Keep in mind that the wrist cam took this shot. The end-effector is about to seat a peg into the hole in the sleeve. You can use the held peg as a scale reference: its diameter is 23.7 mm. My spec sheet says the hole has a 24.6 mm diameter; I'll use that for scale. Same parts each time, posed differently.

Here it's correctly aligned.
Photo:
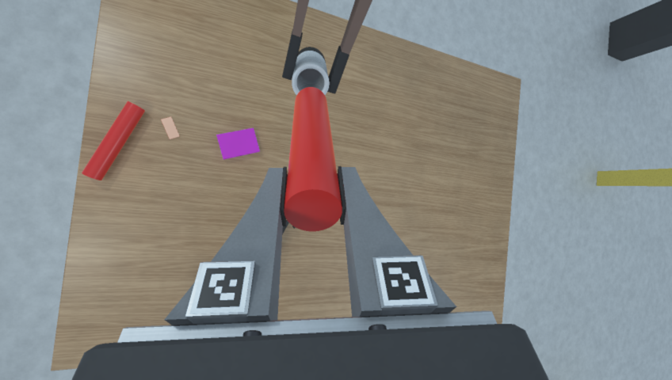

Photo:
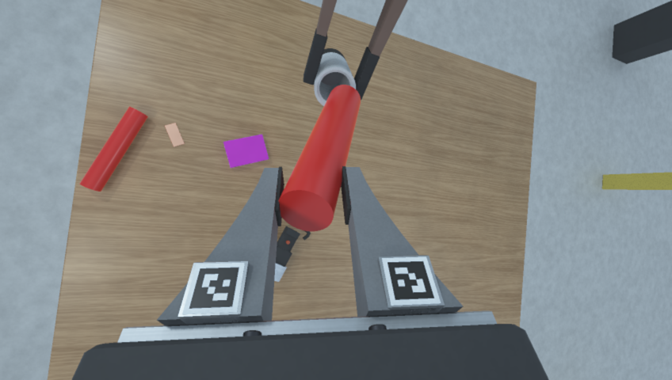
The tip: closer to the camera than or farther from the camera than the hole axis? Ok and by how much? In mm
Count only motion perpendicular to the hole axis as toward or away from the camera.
farther, 4 mm
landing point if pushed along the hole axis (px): [342, 92]
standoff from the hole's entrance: 18 mm

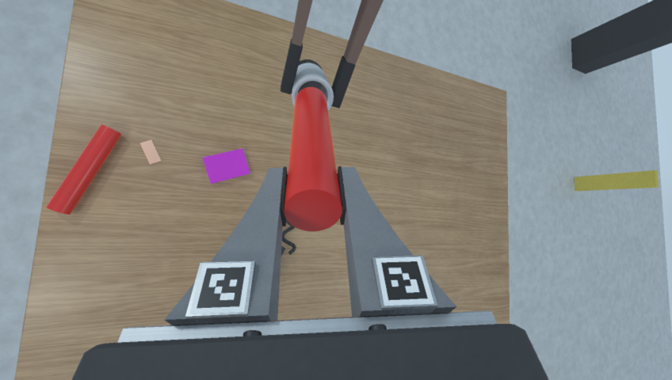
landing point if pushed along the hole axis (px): [309, 98]
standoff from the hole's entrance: 12 mm

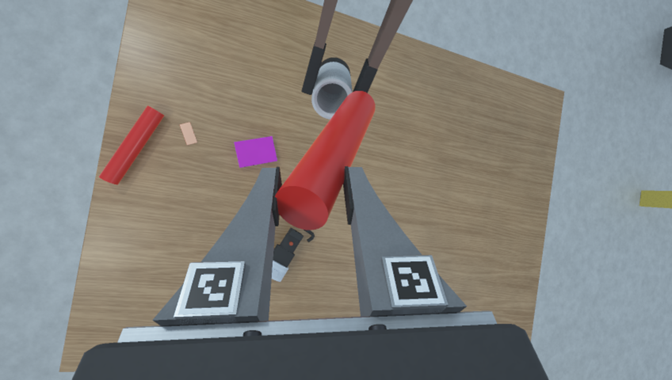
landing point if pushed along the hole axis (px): [358, 99]
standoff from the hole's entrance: 15 mm

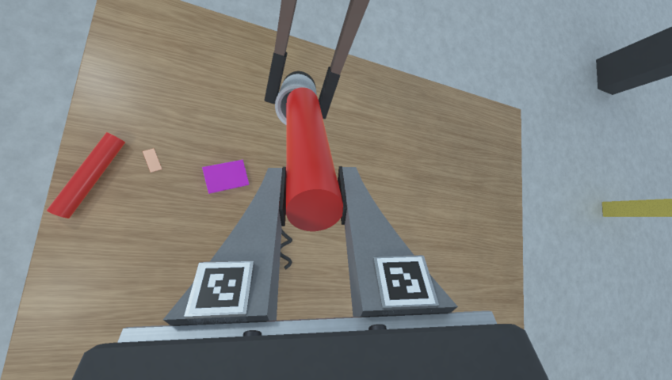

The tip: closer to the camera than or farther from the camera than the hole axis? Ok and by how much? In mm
closer, 5 mm
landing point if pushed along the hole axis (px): [302, 101]

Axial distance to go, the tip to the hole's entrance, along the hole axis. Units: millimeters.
Hard to tell at this size: roughly 0 to 19 mm. A closer look would help.

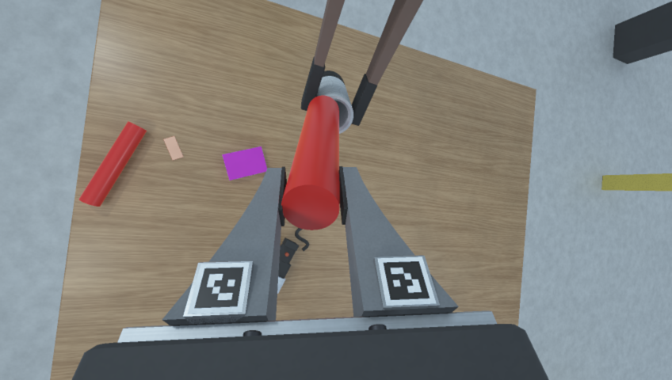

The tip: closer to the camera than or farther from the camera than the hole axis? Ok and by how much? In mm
closer, 7 mm
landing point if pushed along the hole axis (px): [323, 109]
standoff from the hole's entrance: 3 mm

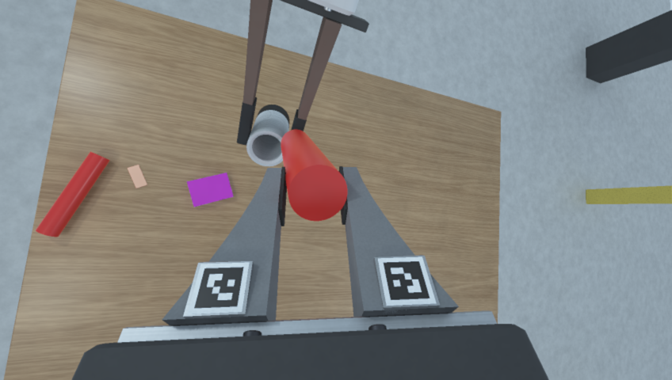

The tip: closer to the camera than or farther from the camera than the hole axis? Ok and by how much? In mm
closer, 11 mm
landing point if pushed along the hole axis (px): [296, 141]
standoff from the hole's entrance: 6 mm

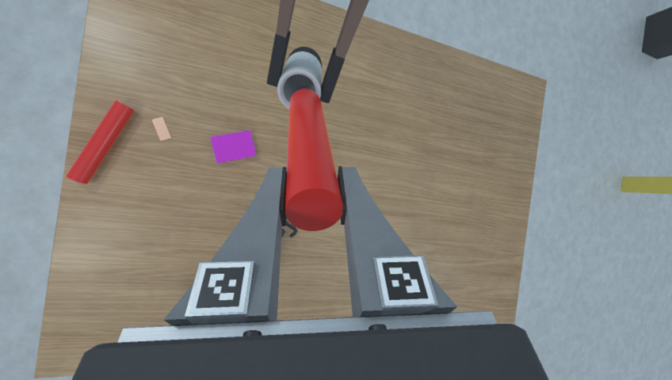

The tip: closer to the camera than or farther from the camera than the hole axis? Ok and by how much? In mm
farther, 6 mm
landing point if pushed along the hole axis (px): [306, 101]
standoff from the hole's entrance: 6 mm
